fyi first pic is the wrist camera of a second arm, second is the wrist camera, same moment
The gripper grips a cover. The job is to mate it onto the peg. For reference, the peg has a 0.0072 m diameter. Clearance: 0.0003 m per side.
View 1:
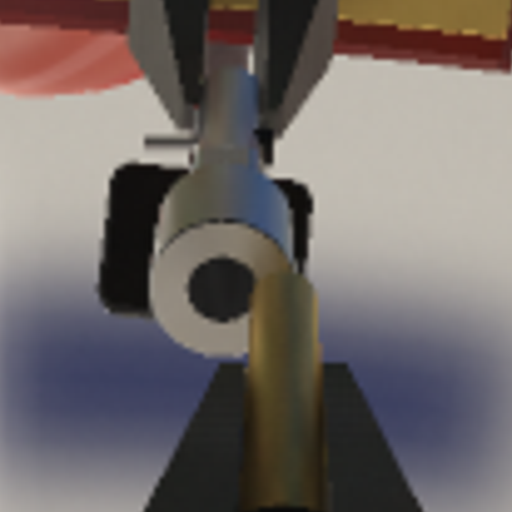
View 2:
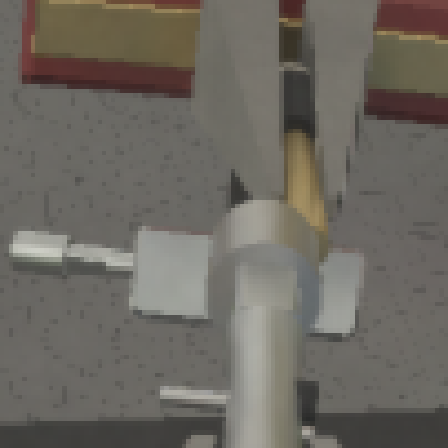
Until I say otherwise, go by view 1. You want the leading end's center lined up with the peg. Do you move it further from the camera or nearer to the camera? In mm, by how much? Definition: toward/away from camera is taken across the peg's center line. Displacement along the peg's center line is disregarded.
1 mm nearer

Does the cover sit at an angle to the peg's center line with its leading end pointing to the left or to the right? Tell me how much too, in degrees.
1 deg right

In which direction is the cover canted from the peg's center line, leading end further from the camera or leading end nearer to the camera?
Nearer

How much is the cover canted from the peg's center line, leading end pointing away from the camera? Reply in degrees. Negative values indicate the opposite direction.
-2
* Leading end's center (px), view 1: (222,289)
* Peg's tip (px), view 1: (284,301)
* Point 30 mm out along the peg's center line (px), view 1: (284,204)
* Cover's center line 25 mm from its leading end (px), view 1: (225,216)
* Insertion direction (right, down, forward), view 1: [0.01, 0.44, -0.90]
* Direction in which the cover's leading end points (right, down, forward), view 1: [0.03, 0.41, -0.91]
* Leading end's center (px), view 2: (264,249)
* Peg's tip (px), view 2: (307,247)
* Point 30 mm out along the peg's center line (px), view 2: (315,324)
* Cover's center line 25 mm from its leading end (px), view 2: (263,307)
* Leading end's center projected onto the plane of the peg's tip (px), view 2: (264,239)
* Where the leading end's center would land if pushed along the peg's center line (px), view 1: (221,305)
